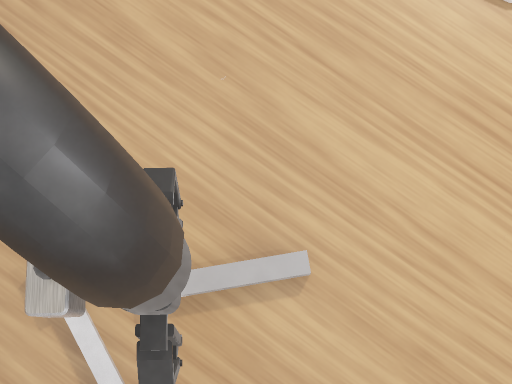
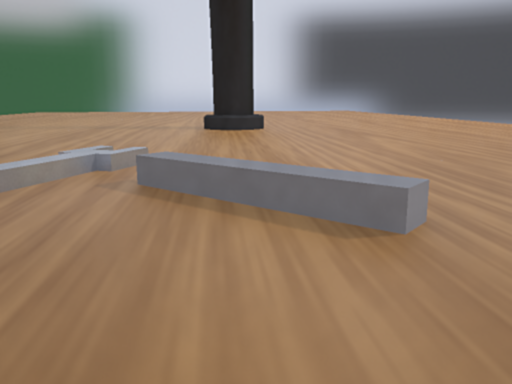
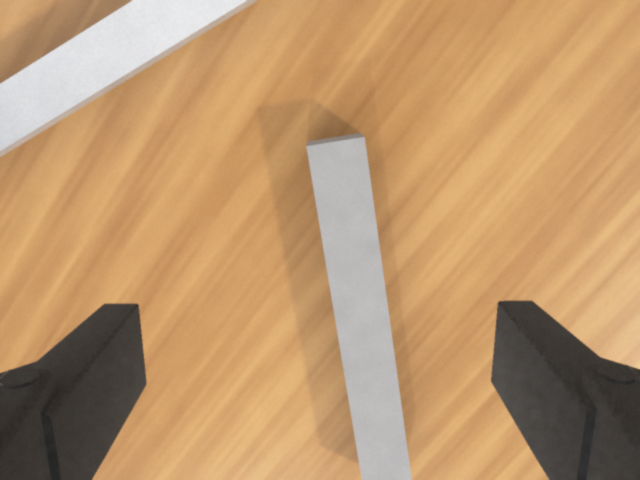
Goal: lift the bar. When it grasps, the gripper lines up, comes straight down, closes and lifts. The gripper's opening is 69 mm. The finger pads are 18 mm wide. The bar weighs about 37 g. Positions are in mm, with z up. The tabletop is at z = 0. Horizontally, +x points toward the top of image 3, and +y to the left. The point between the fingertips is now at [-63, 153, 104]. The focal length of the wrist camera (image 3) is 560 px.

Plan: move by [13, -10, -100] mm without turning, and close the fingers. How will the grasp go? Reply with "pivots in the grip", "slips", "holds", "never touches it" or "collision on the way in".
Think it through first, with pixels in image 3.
Open fingertips: [249, 186] and [439, 185]
Their height above the table: 4 mm
Way in: clear.
The fingers overlap it by 11 mm from their tips.
Width at the pads: 21 mm
Once gripped, the pads press on it head-on.
Weight: about 37 g
Center of mass: [362, 321], 52 mm horizontally from the middle of where it's gripped
The pads can hold that.
Answer: holds
